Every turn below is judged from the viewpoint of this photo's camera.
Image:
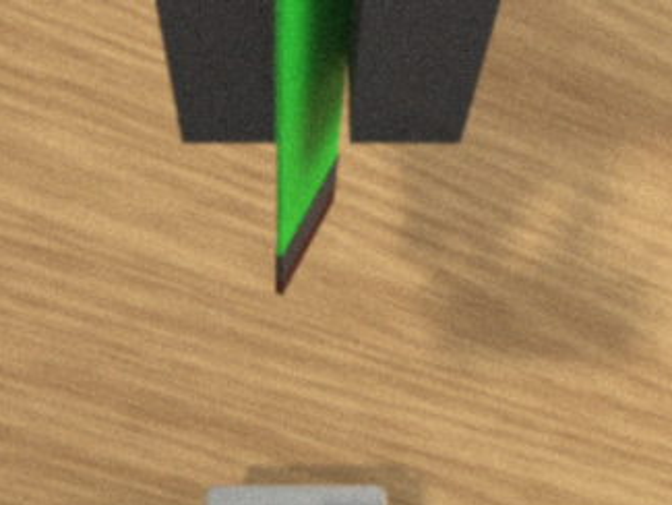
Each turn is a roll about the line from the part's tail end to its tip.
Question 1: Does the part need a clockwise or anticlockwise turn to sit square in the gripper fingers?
anticlockwise
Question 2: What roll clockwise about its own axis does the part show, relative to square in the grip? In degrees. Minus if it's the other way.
+25.9
